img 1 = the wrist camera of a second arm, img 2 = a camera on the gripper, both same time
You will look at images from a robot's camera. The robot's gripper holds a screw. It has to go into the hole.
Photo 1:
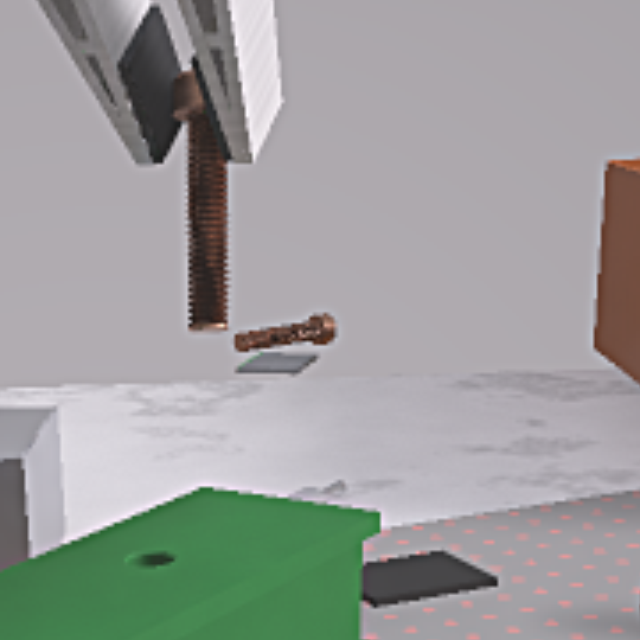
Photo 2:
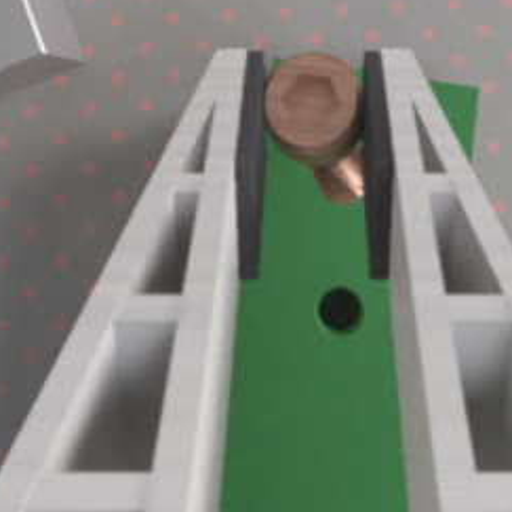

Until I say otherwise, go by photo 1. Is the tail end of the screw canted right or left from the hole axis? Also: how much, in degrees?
right, 1 degree
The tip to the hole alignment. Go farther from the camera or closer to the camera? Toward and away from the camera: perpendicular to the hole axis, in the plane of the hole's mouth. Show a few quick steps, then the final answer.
Tip at (208, 330), hole at (150, 558)
Gap along the axis ≈ 36.6 mm
Pushed straight in, it lands at (213, 519)
Its miss has a component of 36.8 px farther from the camera
Scale that way ≈ 1.53 px/mm
Offset = 36.8 / 1.53 = 24.1 mm
=> closer
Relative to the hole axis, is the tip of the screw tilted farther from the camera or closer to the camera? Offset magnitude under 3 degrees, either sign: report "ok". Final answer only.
closer
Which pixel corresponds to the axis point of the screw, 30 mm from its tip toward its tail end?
(207, 164)
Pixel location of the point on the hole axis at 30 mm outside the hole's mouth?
(143, 394)
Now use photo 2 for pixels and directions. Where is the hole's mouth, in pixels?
(339, 311)
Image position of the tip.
(343, 180)
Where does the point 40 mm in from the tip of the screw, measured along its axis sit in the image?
(315, 113)
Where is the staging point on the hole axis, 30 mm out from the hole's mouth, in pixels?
(344, 350)
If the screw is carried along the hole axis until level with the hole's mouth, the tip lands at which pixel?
(337, 167)
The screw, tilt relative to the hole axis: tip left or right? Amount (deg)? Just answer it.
right, 6 degrees
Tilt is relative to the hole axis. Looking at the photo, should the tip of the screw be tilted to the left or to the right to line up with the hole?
To the left.
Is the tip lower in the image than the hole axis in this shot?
no
